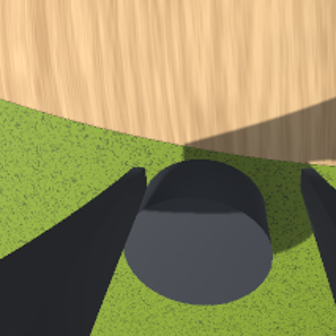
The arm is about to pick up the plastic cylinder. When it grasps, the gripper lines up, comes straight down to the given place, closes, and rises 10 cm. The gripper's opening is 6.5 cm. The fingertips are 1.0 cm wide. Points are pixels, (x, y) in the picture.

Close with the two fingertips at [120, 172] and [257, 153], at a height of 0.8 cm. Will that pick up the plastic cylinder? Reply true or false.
false
